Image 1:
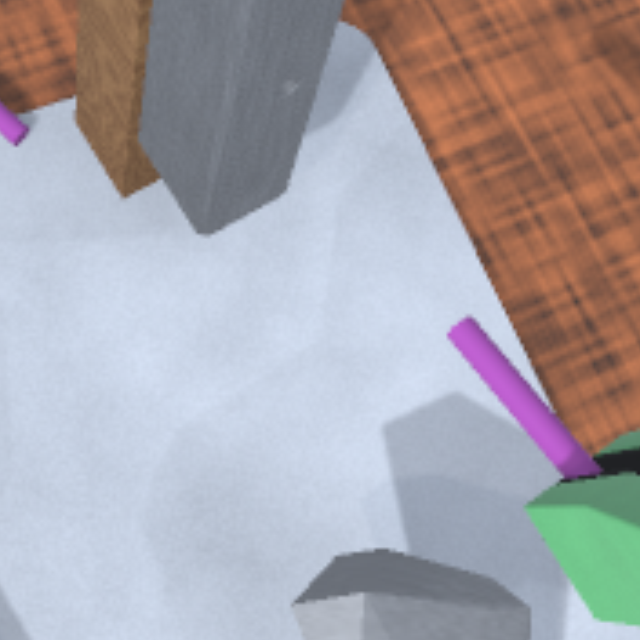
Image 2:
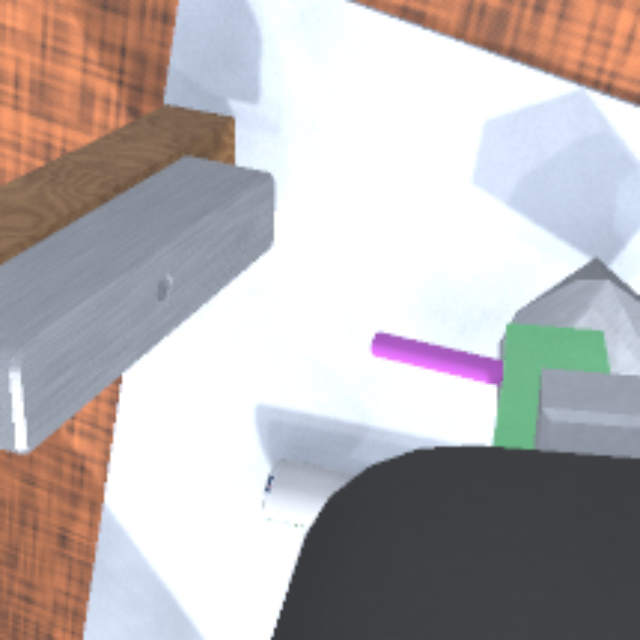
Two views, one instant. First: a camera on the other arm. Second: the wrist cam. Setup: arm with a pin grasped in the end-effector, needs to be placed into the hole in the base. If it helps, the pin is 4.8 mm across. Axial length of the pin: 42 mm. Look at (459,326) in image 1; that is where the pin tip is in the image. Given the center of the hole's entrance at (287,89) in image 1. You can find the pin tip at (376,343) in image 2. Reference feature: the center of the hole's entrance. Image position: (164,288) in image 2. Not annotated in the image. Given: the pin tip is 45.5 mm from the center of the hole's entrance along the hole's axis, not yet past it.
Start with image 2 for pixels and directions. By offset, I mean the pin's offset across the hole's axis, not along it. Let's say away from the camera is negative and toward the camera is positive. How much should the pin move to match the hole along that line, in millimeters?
-2.5 mm

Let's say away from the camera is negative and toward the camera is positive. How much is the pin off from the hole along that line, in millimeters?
+2.5 mm

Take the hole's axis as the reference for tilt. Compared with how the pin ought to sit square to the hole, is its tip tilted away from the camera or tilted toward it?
Away from the camera

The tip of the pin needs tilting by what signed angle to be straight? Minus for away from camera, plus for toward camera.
+7.4°

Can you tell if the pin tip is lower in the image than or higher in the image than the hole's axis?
Lower

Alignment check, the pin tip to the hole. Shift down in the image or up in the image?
Up
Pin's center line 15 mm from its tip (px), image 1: (528,408)
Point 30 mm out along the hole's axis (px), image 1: (395,245)
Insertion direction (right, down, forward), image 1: [-0.50, -0.75, 0.43]
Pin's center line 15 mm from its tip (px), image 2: (449,361)
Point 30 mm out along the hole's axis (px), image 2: (305,320)
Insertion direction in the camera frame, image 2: [-0.96, -0.21, 0.19]
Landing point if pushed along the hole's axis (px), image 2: (157,293)
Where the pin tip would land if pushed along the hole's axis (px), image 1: (289,81)

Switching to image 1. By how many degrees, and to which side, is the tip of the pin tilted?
5.3° to the left

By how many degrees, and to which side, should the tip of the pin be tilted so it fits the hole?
5.3° to the right
